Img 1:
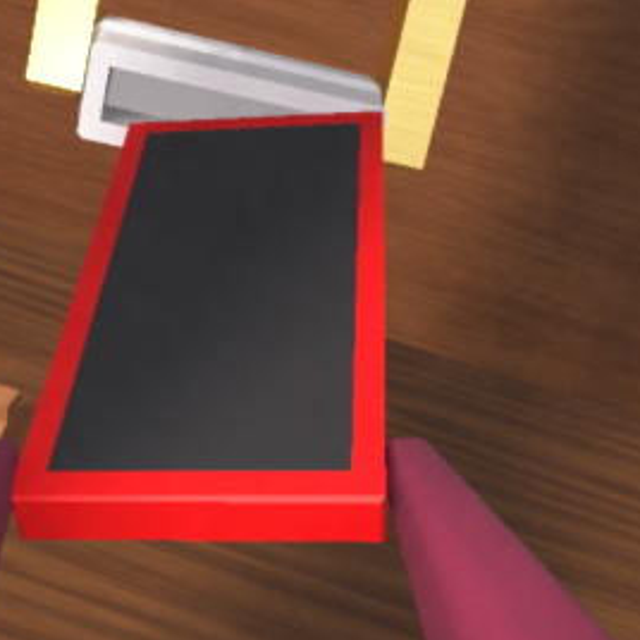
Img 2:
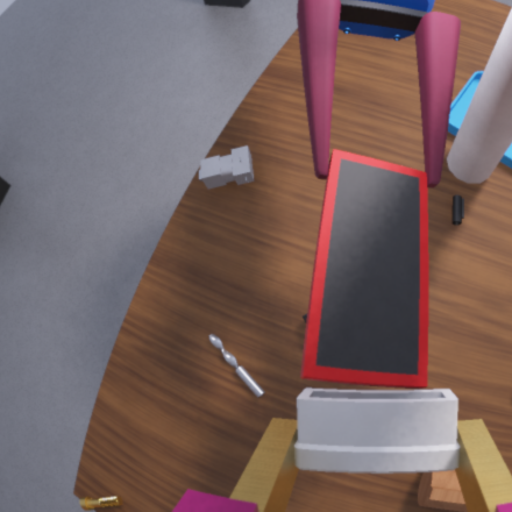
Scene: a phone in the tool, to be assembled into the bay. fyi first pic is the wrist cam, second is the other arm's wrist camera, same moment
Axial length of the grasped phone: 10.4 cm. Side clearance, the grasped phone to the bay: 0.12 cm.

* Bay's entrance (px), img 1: [232, 123]
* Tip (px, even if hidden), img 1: [256, 135]
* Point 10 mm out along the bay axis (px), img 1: [233, 134]
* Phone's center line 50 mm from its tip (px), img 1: [232, 283]
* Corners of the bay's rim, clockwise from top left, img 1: [109, 65], [364, 125], [349, 178], [99, 121]
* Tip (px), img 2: [364, 385]
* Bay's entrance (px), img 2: [377, 395]
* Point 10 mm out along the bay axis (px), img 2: [377, 370]
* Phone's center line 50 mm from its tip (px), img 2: [372, 265]
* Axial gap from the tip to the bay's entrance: 4 mm
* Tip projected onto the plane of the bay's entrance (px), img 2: [364, 395]
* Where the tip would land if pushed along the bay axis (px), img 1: [255, 130]
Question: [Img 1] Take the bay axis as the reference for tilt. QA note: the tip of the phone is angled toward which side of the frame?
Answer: Right
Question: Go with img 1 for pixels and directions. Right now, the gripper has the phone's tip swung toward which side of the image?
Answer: Right
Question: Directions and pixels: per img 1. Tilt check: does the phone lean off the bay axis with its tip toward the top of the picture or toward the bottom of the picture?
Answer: Up
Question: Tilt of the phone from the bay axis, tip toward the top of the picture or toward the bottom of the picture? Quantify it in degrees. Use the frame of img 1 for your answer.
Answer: Up, 15.6 degrees
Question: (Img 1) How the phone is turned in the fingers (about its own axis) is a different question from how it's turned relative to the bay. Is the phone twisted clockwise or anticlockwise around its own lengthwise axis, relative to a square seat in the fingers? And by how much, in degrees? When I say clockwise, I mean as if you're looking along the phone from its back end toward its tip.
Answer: Anticlockwise, 6.2 degrees
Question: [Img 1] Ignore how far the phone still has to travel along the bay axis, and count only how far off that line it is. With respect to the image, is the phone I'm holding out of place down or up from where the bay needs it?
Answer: down
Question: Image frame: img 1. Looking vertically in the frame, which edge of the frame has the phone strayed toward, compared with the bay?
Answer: The bottom edge
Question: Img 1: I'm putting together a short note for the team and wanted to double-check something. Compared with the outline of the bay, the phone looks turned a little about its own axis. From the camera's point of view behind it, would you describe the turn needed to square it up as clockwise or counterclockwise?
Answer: Clockwise
